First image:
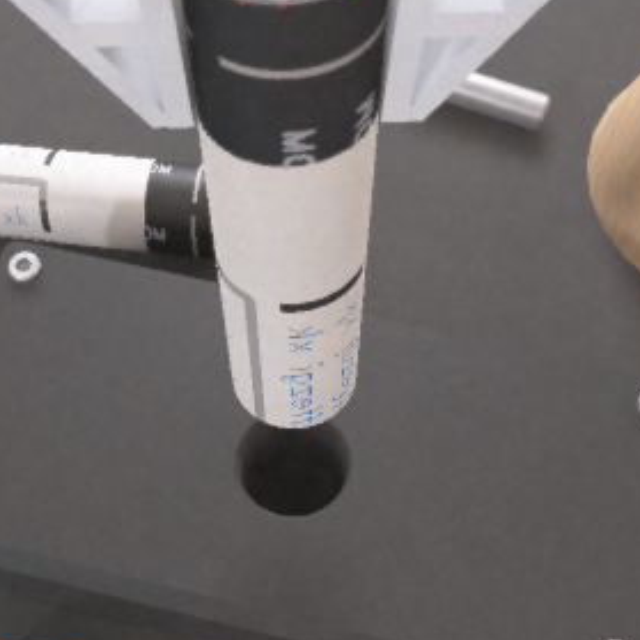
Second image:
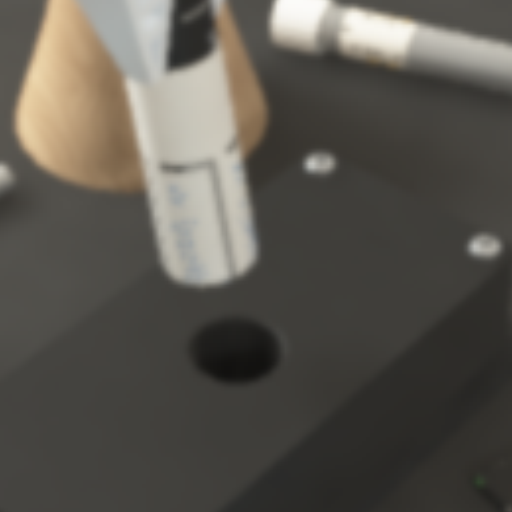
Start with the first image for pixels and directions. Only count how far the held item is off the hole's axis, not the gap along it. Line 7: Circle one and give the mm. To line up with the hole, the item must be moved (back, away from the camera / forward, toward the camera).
Forward, toward the camera, 6 mm
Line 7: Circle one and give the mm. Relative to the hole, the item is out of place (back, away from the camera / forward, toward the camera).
Back, away from the camera, 6 mm
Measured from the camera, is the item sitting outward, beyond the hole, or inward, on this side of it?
Outward
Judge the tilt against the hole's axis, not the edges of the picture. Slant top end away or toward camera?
toward
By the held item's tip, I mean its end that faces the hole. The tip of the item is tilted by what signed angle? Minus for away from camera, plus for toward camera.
+9°
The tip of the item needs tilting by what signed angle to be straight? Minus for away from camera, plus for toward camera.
-9°
